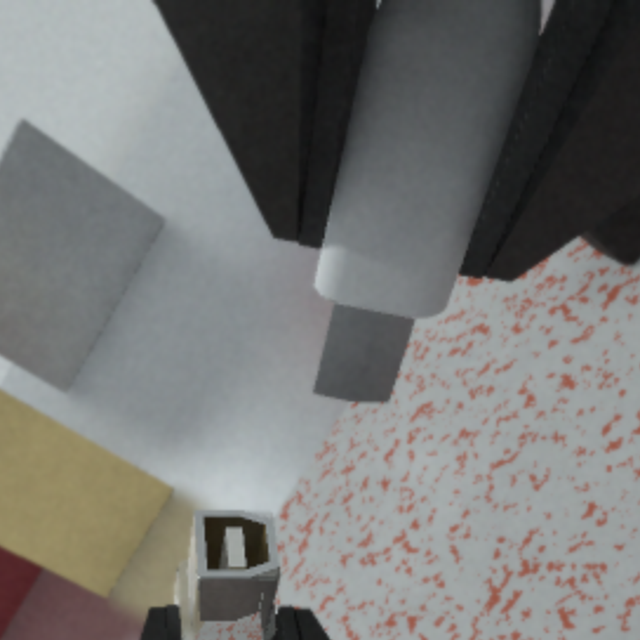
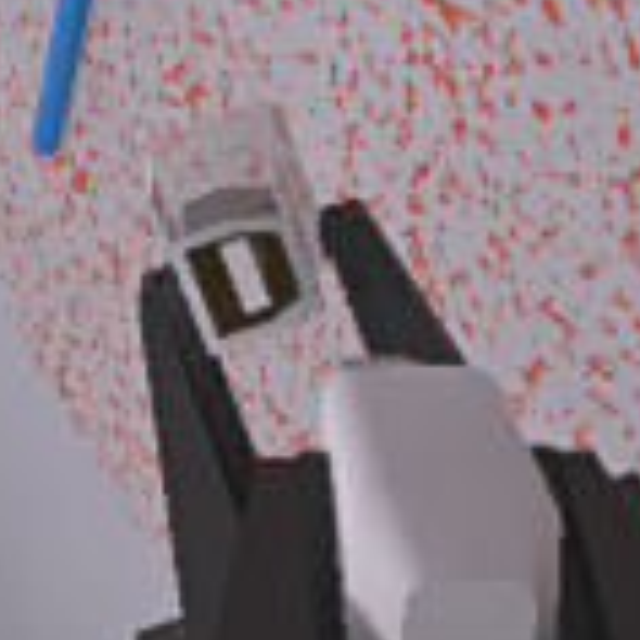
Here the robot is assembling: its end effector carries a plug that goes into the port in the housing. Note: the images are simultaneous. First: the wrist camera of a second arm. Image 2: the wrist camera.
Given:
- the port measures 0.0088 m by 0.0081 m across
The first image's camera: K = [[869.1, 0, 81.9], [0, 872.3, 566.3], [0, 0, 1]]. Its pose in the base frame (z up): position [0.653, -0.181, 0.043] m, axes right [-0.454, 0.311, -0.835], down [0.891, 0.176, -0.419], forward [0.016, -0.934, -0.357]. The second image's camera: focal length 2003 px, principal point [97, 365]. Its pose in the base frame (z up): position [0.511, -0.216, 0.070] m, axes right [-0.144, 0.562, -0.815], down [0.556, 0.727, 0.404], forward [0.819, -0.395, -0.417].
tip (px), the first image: [355, 379]
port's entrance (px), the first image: [236, 542]
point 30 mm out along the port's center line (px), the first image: [268, 364]
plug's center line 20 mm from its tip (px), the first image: [410, 184]
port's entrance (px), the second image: [246, 279]
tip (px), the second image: [389, 409]
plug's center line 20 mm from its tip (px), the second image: [424, 518]
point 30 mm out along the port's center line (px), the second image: [265, 434]
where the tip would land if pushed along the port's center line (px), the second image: [350, 261]
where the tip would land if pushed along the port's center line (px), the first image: [305, 552]
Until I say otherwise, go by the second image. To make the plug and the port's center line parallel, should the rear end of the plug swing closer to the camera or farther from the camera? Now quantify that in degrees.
6° farther
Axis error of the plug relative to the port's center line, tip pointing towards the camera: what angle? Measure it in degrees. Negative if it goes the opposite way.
-6
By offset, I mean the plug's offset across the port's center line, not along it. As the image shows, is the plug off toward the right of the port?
Yes
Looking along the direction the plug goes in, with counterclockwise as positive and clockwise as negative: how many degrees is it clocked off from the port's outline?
-19°
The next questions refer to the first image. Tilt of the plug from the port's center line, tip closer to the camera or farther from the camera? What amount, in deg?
6° closer
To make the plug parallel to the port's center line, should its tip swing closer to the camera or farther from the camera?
farther
